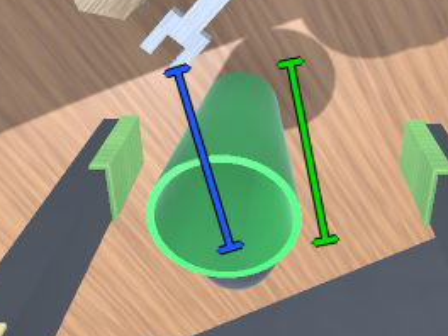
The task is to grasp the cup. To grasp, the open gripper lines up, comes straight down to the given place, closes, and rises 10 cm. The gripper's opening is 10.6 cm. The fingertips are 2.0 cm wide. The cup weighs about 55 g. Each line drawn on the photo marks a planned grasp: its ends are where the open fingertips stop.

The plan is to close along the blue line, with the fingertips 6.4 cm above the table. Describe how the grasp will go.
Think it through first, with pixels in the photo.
Open fingertips: [177, 70] and [230, 247]
Way in: clear.
The fingers overlap it by 3.2 cm from their tips.
Width at the pads: 6.4 cm
Once gripped, the pads press on it about 10° from head-on.
Weight: about 55 g
Center of mass: [234, 148], 1.2 cm horizontally from the middle of where it's gripped
The pads can hold that.
Answer: It's held firmly, and lifts cleanly.
